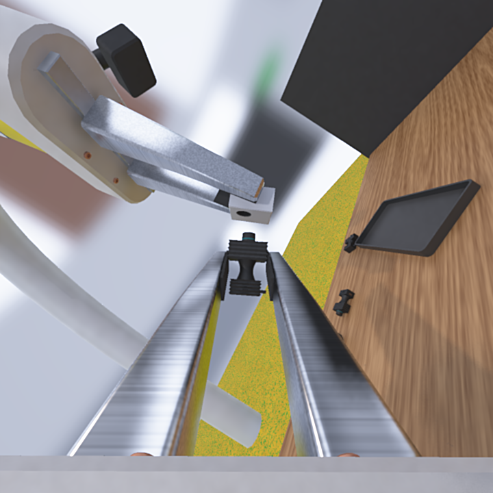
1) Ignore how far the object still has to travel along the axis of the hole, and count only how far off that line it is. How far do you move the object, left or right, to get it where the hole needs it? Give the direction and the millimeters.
6 mm left
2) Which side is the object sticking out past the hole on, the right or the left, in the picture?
right
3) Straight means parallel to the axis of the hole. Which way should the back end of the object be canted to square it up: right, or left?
It should be canted left.
